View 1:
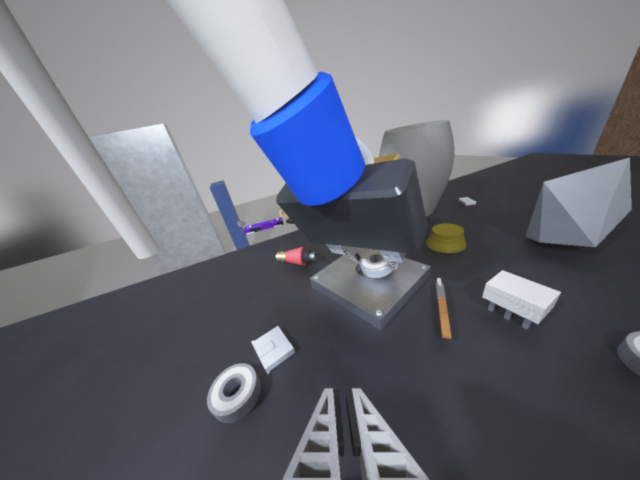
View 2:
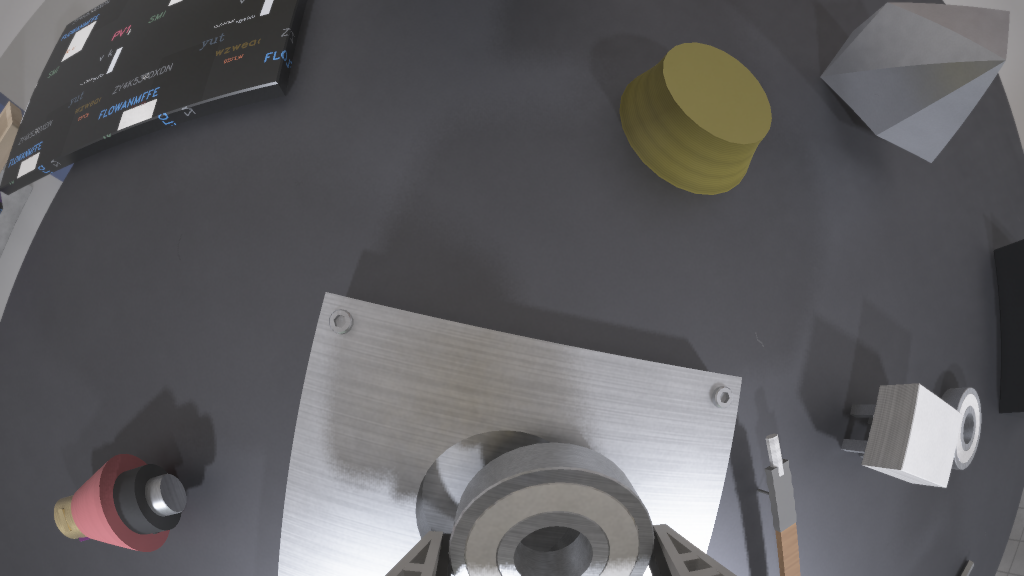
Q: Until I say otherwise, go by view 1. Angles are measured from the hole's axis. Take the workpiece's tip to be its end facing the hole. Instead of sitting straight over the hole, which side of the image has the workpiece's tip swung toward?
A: Right

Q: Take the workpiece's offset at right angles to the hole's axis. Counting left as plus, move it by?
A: 7.2 mm

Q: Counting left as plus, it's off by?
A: -7.2 mm

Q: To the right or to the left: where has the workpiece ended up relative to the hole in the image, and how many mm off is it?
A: To the right, 7.2 mm

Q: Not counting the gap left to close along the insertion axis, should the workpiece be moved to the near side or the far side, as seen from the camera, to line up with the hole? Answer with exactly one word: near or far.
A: far

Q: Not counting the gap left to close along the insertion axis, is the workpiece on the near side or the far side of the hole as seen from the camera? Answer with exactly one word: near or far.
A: near

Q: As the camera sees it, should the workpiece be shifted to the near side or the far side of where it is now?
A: the far side

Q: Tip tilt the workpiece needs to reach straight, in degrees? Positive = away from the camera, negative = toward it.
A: -8.2°
